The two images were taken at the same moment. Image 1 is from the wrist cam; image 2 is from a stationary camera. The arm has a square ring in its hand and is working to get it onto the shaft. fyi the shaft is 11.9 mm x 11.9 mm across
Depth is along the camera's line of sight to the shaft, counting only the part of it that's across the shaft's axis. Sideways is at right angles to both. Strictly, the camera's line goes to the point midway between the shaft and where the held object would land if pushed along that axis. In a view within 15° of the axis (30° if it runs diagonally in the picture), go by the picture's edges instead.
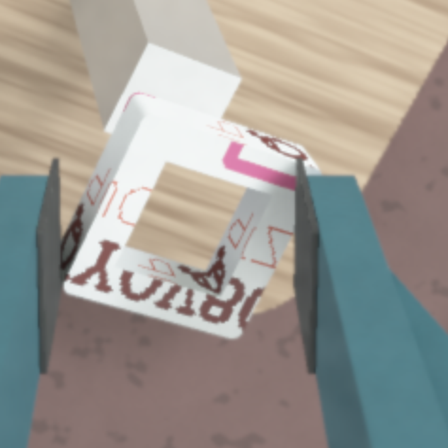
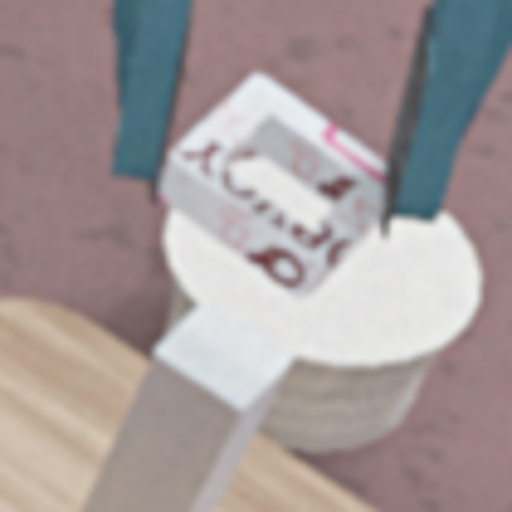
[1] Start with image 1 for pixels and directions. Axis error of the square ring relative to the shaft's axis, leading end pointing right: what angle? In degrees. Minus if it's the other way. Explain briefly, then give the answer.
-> Leading end at (179, 204)
10 mm back along its center line: (205, 251)
If it were straight, that would be at (195, 254)
The difference has a component of 11.0 px right
At about 10.24 px/mm, that's 11.0 / 10.24 = 1.1 mm
Its rear end leans asin(1.1 / 10) = 6° that way, so its leading end points left
Final answer: -6
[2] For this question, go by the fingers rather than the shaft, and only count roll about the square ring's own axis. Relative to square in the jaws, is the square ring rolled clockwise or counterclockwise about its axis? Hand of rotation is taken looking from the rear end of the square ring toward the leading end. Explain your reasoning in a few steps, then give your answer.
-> Across its leading end, its midline runs from (137, 288) to (221, 118)
Square in the fingers, that would run from (178, 290) to (179, 114)
So it's rolled about 26° clockwise
Final answer: Clockwise
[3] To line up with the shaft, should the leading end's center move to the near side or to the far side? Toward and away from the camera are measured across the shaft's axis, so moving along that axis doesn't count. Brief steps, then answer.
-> Image 1: leading end at (179, 204), shaft at (172, 104)
Image 2: leading end at (267, 205), shaft at (225, 353)
Let g be the gap along the axis, d the offset away from image 1's camera, and s the offset to the right in image 1
s ≈ -2.8 mm
In image 1 it looks 9.9 mm out along the axis: 0.46 g + 0.89 d + 0.01 s = 9.9
In image 2 it looks 16.5 mm out along the axis: 0.73 g - 0.59 d + 0.34 s = 16.5
Solving: g = 23.2 mm, d = -0.8 mm
Final answer: Far side
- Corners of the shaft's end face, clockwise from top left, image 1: (148, 42), (241, 78), (196, 164), (104, 131)
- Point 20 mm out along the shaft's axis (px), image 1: (202, 187)
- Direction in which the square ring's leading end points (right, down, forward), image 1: [-0.26, -0.41, 0.88]
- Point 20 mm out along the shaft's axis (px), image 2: (284, 233)
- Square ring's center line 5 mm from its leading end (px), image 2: (287, 174)
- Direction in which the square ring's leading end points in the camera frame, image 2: [-0.25, 0.61, 0.75]
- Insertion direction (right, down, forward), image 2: [-0.14, 0.63, 0.76]
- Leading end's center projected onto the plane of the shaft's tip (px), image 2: (199, 346)
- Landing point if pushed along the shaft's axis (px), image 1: (147, 106)
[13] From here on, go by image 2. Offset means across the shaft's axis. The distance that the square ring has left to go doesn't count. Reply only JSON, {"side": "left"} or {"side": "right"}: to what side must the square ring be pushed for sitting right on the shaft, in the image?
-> {"side": "right"}
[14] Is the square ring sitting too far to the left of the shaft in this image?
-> Yes
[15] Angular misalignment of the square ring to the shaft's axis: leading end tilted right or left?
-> Left
